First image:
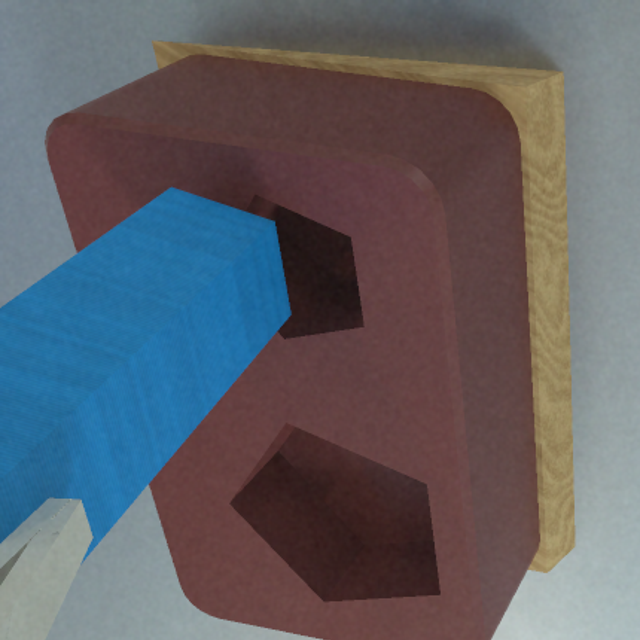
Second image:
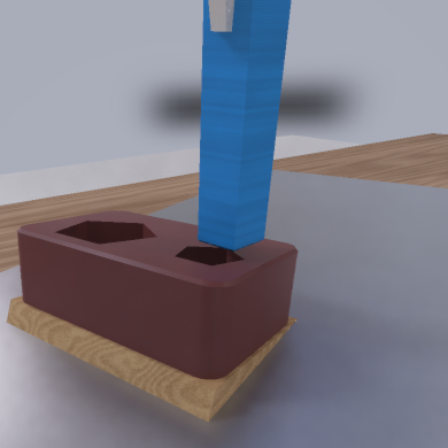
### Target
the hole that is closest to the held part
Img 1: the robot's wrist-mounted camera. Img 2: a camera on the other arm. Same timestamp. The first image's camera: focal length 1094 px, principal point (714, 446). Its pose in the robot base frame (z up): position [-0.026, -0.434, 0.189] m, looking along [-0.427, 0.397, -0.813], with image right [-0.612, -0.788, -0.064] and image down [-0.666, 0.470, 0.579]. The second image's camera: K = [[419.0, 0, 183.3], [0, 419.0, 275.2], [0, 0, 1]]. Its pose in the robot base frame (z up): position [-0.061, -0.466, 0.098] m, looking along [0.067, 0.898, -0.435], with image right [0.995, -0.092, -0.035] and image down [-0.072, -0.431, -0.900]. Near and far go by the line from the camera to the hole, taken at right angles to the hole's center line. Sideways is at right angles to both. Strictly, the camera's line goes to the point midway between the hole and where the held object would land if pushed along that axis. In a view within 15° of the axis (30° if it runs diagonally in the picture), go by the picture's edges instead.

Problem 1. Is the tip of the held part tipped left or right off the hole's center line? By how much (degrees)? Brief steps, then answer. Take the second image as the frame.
Tip at (229, 237)
50 mm back along its center line: (239, 91)
If it were straight, that would be at (242, 91)
The difference has a component of 3.5 px left
At about 3.13 px/mm, that's 3.5 / 3.13 = 1.1 mm
Its tail end leans asin(1.1 / 50) = 1° that way, so its tip points right
=> 1° right
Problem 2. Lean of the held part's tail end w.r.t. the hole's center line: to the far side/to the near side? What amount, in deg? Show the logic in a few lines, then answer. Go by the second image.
If it were straight, the held part would be seen about 76° from end-on
It's seen about 65° from end-on
Its tail end leans 76 - 65 = 11° to the near side, so its tip points to the far side
=> 11° to the near side
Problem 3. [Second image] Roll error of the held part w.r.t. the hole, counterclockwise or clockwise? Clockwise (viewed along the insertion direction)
counterclockwise
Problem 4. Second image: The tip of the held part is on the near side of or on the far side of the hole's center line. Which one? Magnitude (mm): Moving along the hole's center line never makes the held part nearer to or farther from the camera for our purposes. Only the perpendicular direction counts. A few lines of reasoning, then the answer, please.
The second image: tip at (229, 237), hole at (209, 254)
The first image: tip at (218, 263), hole at (294, 273)
Let g be the gap along the axis, d the offset away from the second image's camera, and s the offset to the right in the second image
s ≈ 7.0 mm
In the second image it looks 6.9 mm out along the axis: 0.96 g + 0.28 d - 0.01 s = 6.9
In the first image it looks 7.2 mm out along the axis: 0.66 g + 0.73 d - 0.15 s = 7.2
Solving: g = 5.4 mm, d = 6.4 mm
=> 6.4 mm to the far side
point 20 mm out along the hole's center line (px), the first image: (221, 335)
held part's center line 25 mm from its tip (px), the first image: (142, 333)
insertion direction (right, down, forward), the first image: [0.21, -0.56, 0.80]
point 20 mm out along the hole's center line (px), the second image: (213, 199)
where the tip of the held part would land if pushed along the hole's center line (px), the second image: (228, 251)
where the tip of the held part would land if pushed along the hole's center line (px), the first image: (237, 248)
